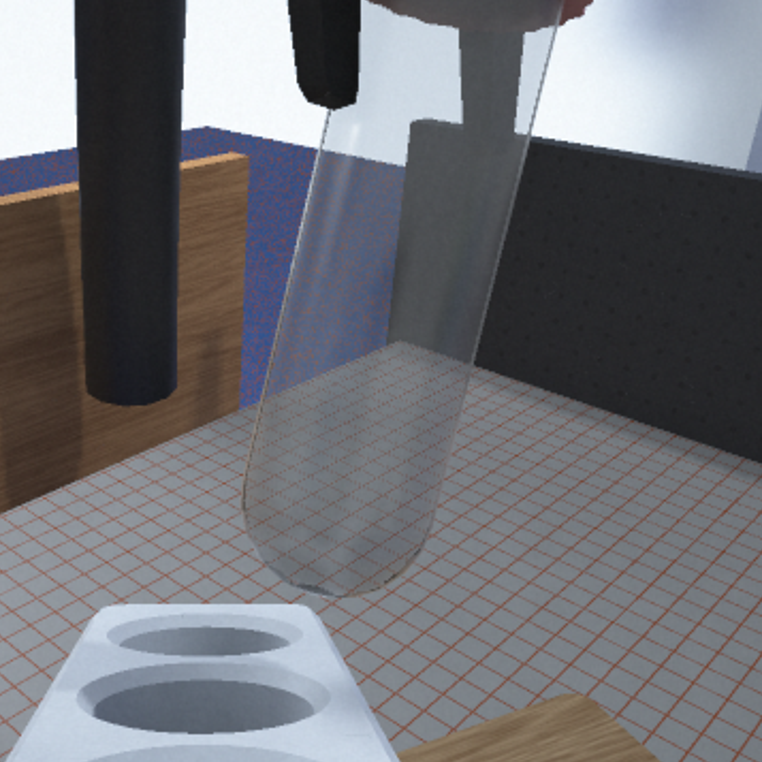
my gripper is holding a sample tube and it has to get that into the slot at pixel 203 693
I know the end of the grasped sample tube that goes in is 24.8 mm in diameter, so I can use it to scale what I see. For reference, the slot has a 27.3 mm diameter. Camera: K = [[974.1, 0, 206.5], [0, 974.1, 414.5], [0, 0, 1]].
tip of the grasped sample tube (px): (314, 590)
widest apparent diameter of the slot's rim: 222 px
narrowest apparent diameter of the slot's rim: 62 px
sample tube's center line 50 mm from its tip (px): (407, 207)
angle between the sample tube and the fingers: 14°
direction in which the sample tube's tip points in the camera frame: [-0.22, 0.97, 0.10]
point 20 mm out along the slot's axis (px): (202, 531)
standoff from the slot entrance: 12 mm
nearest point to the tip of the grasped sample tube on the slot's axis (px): (202, 599)
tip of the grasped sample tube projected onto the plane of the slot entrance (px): (315, 680)
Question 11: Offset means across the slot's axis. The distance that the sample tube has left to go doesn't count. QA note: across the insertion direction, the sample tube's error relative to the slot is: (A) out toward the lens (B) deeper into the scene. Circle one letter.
B
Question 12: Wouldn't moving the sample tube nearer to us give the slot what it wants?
Yes
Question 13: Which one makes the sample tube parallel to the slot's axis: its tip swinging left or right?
right
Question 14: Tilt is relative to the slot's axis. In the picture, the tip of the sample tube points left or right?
left
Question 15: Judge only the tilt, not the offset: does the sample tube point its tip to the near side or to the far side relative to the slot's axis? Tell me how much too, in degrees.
far side, 5°
